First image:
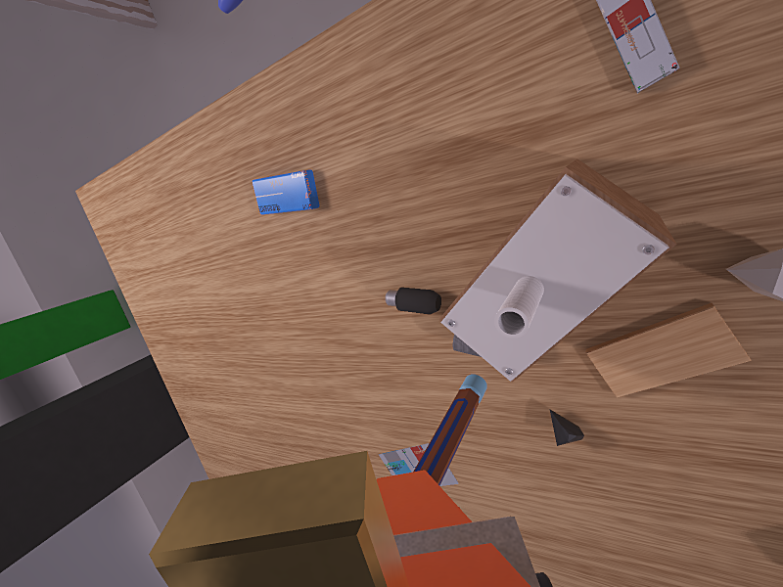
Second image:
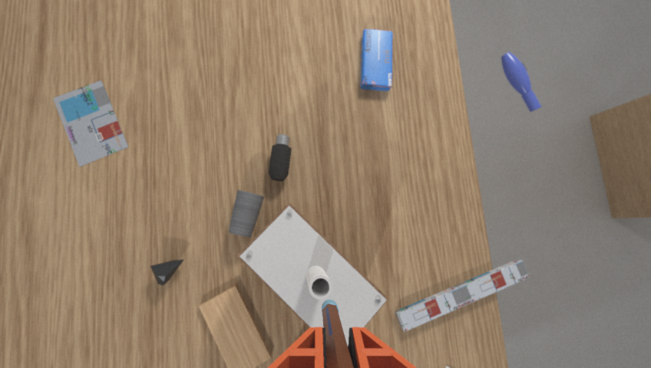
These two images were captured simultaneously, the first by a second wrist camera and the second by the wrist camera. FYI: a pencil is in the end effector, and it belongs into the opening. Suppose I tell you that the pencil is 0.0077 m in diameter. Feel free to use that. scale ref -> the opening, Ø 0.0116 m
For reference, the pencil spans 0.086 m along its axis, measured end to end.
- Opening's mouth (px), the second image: (320, 287)
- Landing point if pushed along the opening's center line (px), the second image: (320, 285)
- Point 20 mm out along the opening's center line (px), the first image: (500, 342)
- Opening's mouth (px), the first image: (511, 323)
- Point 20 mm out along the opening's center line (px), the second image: (323, 294)
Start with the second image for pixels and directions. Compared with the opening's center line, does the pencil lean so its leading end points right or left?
Right
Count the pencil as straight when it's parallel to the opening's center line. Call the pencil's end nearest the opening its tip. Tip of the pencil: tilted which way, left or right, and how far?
3.9° to the right
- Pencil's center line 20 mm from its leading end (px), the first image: (457, 420)
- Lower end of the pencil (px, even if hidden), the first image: (476, 381)
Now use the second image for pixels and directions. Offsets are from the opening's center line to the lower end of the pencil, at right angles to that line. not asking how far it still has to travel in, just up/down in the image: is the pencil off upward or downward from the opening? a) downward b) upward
b
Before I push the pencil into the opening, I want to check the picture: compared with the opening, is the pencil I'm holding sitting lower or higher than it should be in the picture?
higher
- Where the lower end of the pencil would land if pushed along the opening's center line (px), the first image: (508, 322)
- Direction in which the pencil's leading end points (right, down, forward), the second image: [0.00, 0.17, 0.99]
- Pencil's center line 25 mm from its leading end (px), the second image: (332, 323)
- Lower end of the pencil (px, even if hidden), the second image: (329, 307)
